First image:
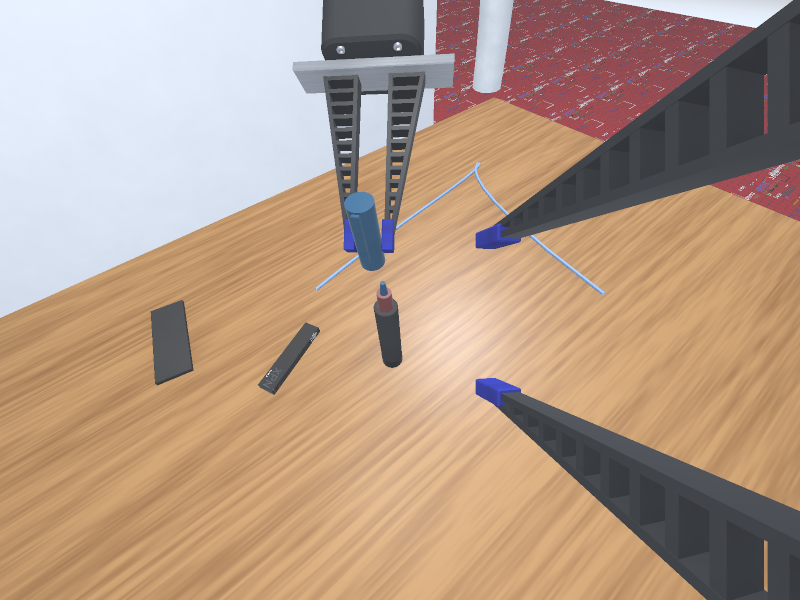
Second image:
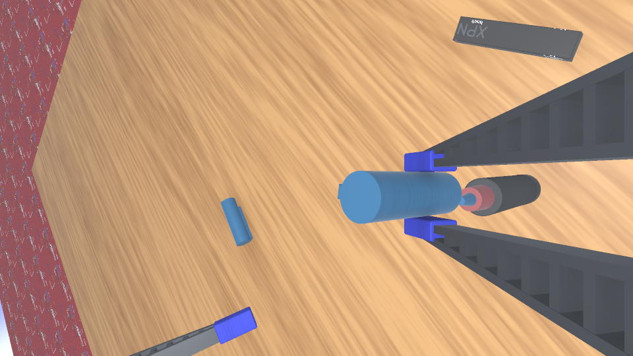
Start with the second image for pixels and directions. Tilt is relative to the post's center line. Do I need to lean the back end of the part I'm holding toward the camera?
Yes.
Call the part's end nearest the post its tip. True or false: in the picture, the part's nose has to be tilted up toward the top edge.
True
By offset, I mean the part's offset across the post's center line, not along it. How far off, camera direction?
1.4 mm too close to the camera.
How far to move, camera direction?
1.4 mm away from the camera.
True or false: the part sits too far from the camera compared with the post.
False
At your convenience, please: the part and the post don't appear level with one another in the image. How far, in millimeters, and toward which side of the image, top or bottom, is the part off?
Toward the top, 4.6 mm
